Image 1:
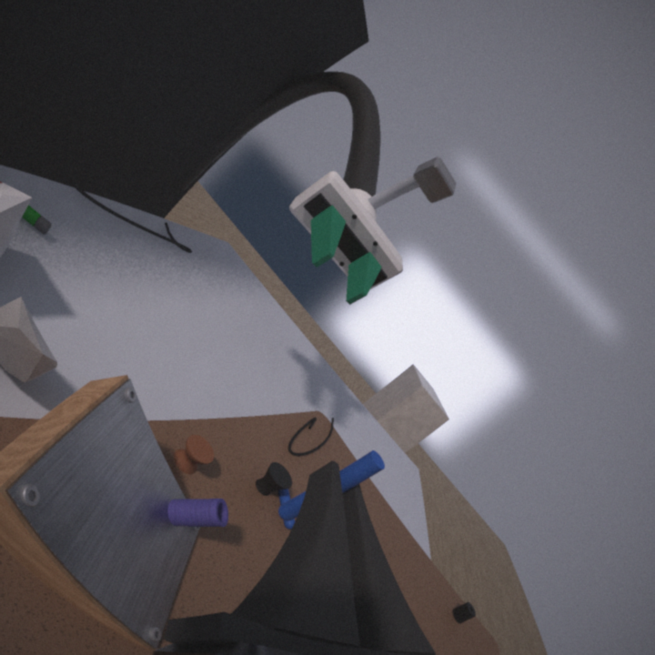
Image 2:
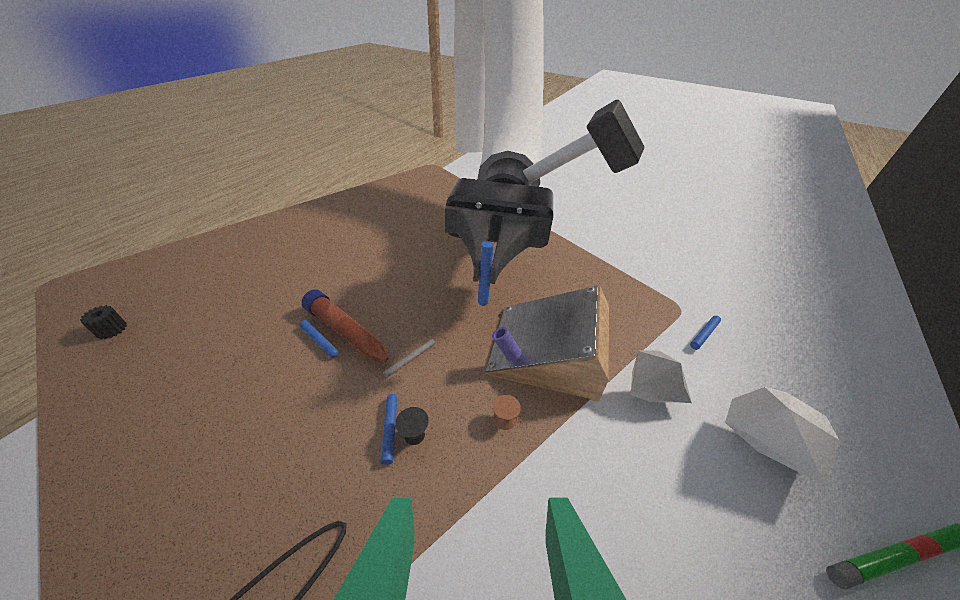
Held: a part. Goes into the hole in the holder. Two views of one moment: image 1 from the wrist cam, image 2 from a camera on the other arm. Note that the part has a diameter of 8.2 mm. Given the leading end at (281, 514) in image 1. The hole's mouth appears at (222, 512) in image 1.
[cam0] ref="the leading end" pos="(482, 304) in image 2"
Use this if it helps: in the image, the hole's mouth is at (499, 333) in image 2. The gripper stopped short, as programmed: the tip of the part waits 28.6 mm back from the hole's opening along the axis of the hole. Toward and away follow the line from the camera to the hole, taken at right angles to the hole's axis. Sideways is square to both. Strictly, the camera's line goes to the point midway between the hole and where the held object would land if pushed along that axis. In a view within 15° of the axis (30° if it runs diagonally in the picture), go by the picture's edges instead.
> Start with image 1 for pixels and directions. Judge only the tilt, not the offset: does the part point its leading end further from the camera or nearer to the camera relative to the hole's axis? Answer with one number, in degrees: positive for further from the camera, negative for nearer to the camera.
27

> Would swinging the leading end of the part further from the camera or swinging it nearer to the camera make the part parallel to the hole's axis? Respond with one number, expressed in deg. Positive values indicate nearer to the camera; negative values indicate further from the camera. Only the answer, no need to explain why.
27
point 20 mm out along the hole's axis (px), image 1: (263, 510)
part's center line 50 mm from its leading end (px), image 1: (373, 462)
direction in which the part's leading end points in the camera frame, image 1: [-0.74, 0.62, 0.26]
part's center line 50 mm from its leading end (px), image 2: (487, 246)
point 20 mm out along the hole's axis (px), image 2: (487, 315)
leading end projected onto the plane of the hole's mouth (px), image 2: (499, 330)
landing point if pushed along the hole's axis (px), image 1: (221, 517)

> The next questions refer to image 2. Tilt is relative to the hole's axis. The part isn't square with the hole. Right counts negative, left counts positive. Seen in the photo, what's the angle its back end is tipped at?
-29°

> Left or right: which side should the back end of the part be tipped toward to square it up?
Left

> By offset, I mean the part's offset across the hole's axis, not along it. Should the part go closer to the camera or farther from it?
Closer

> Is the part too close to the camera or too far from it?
Too far
